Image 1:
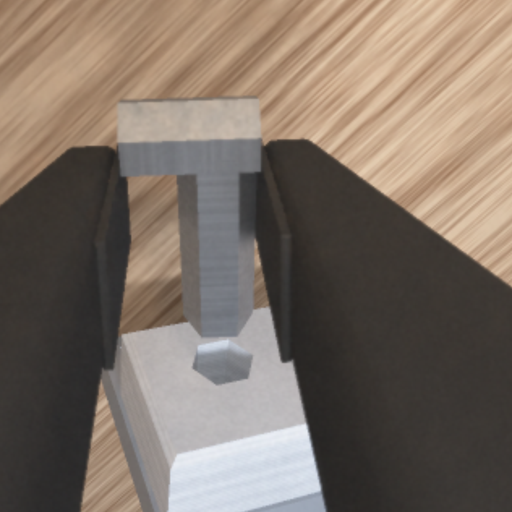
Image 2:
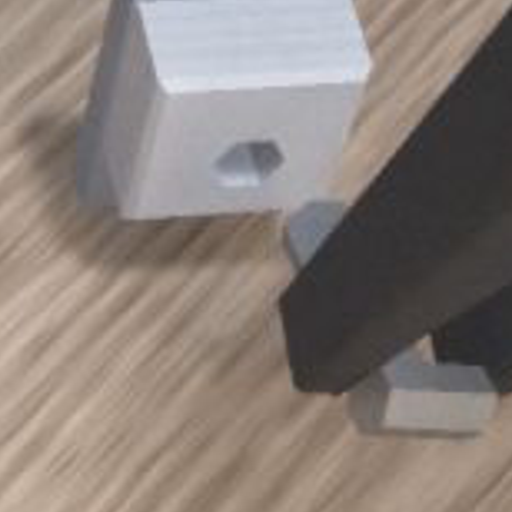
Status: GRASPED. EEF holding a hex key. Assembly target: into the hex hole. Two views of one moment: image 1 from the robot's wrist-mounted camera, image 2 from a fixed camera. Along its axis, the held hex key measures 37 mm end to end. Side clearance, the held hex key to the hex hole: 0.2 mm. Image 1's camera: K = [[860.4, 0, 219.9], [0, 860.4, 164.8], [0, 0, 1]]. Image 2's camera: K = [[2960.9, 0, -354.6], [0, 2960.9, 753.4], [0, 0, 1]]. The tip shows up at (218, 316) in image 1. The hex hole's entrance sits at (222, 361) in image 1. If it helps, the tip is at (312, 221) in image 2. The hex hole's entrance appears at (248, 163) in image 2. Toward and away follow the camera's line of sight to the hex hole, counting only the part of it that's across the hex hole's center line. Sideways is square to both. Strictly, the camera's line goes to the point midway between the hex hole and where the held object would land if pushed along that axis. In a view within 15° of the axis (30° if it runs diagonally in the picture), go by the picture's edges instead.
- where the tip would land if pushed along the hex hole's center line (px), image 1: (211, 394)
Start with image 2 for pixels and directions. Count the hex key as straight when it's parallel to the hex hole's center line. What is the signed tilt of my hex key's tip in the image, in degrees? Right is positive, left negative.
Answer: -8°
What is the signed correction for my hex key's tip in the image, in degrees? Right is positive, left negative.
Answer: 8°
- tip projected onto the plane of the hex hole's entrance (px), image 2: (286, 132)
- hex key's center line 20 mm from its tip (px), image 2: (365, 329)
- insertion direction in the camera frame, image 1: [-0.07, 0.85, 0.53]
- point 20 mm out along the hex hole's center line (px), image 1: (232, 262)
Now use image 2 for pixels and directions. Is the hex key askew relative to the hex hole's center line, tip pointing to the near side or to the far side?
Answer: far side
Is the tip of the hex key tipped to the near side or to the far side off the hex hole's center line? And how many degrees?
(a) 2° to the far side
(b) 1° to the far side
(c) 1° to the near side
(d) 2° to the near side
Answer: a
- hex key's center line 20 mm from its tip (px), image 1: (217, 212)
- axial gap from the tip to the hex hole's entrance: 16 mm
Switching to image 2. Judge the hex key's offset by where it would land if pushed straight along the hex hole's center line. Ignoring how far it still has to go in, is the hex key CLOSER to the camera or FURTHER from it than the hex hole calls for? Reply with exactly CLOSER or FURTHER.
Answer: CLOSER
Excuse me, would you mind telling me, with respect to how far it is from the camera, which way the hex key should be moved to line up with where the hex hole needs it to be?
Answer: Farther from the camera
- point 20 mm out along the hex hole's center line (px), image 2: (279, 277)
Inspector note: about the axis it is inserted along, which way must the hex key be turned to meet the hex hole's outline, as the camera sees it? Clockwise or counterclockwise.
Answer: counterclockwise
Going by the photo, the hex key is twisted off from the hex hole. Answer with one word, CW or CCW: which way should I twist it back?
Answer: CCW
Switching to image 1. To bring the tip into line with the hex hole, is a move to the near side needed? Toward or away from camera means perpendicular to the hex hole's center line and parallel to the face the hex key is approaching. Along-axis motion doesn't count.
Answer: no
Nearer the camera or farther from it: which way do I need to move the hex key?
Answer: Farther from it.
